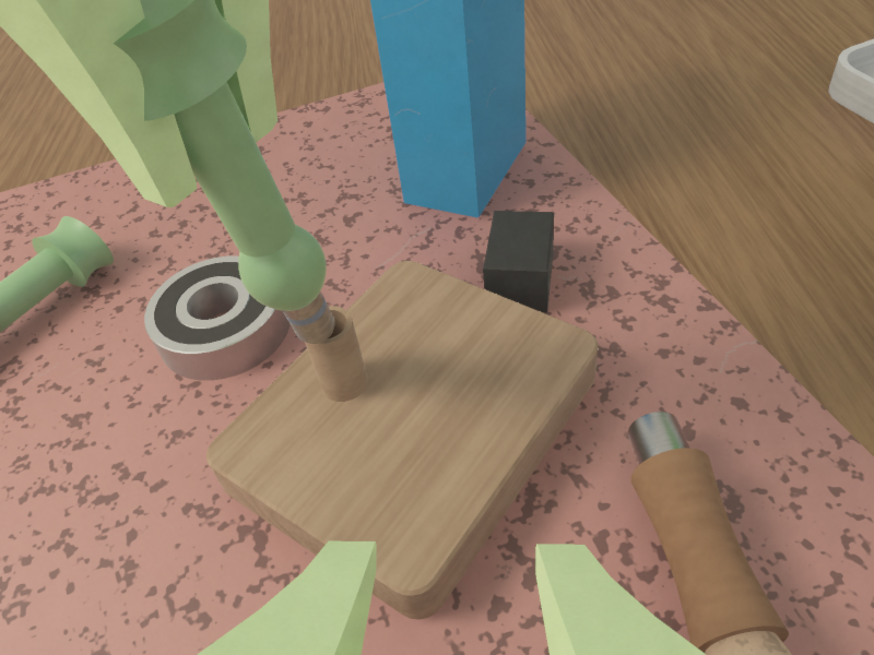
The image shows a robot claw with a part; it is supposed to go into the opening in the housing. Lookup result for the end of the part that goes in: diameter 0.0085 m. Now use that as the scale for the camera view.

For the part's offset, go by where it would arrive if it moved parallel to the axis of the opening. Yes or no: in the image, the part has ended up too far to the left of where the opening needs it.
Yes
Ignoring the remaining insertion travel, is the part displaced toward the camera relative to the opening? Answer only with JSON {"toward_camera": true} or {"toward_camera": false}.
{"toward_camera": true}
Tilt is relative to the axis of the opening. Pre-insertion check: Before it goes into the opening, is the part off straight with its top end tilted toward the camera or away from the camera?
Its top end is tilted 5.2° toward the camera.
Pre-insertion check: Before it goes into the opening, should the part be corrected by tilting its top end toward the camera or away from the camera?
Its top end should be tilted 5.2° away from the camera.
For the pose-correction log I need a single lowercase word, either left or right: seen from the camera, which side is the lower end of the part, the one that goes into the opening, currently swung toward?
right
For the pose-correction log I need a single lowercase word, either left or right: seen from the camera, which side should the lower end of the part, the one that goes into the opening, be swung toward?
left
